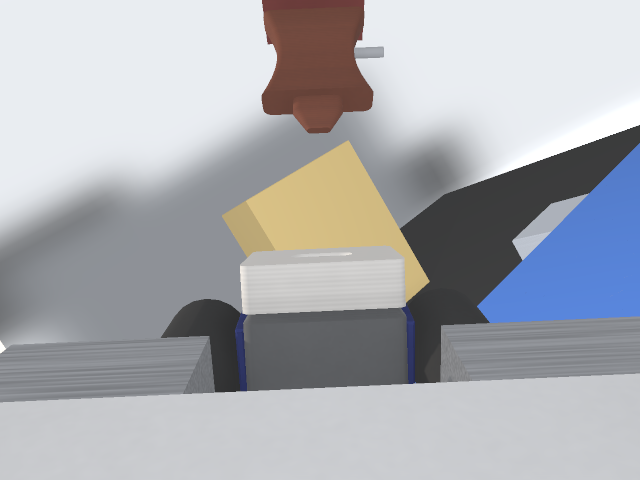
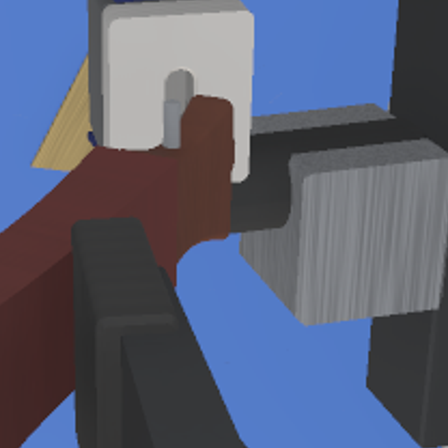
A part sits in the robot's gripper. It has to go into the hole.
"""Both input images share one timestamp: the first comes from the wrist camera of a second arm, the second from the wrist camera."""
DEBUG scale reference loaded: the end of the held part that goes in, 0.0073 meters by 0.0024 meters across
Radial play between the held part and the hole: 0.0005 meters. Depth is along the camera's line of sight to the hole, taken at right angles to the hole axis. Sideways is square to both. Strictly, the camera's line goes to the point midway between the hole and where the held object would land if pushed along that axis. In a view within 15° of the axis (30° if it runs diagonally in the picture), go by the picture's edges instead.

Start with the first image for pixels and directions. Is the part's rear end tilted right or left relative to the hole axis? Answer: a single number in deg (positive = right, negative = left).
0

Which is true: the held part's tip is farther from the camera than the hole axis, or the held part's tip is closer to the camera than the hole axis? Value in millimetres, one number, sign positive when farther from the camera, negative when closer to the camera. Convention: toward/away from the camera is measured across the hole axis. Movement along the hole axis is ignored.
-2

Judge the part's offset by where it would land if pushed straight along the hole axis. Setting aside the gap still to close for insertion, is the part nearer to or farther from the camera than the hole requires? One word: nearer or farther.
nearer

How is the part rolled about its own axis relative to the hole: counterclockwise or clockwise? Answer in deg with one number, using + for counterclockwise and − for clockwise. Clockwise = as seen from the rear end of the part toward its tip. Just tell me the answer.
0

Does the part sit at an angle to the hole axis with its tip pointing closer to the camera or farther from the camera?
closer

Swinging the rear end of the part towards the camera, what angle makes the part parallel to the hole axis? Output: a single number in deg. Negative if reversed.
35
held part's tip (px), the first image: (318, 130)
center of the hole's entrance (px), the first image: (321, 254)
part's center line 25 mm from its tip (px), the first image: (313, 13)
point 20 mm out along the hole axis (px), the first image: (315, 118)
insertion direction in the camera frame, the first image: [0.05, 0.99, 0.09]
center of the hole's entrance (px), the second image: (180, 102)
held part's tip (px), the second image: (230, 151)
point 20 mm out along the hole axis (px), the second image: (214, 162)
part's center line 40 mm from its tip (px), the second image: (48, 302)
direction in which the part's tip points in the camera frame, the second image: [0.58, -0.35, 0.74]
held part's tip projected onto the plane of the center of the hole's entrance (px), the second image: (197, 98)
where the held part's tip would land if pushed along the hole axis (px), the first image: (324, 256)

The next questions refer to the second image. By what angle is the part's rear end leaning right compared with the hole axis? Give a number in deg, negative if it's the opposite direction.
-30

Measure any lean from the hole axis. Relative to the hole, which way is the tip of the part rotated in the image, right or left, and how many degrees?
Right, 30 degrees
